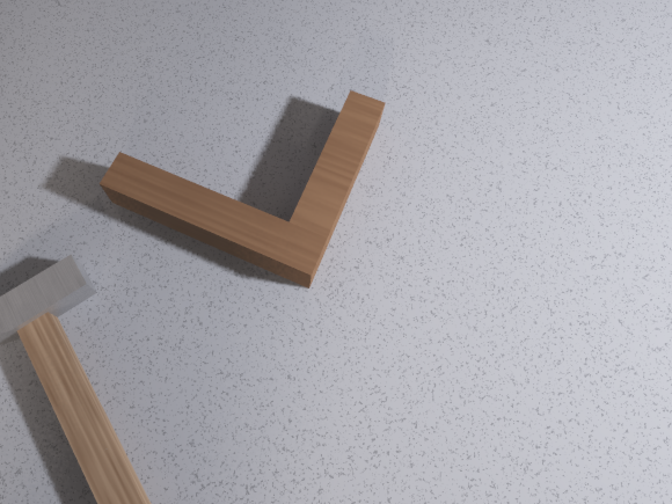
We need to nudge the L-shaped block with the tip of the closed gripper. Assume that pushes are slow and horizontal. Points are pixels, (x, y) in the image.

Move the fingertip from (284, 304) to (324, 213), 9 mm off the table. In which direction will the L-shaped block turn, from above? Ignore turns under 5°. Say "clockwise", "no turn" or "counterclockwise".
counterclockwise
